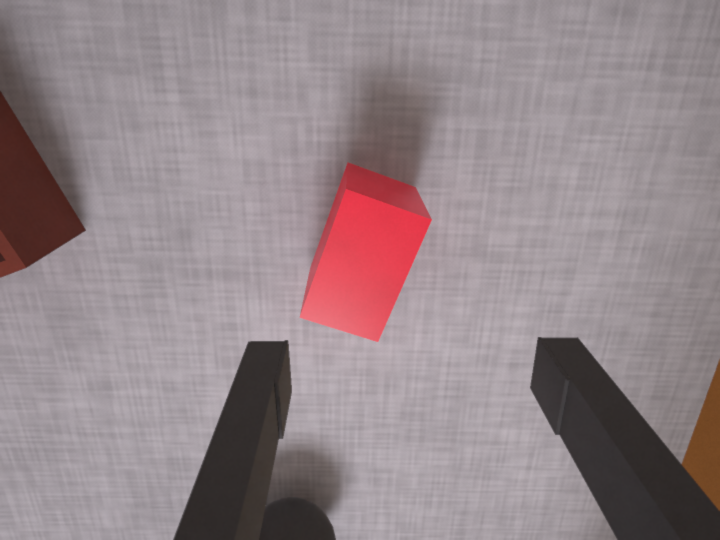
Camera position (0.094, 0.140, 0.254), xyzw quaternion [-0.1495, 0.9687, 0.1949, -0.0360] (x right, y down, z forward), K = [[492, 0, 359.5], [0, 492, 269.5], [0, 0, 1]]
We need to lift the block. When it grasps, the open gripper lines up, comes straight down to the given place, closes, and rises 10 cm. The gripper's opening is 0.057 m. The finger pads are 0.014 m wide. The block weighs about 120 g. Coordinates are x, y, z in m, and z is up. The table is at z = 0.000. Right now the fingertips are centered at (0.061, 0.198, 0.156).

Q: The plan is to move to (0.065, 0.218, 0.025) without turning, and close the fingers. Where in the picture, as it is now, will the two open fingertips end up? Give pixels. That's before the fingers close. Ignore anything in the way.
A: (304, 245) and (419, 243)

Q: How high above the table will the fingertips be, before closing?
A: 0.025 m

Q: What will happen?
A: It's held firmly, and lifts cleanly.
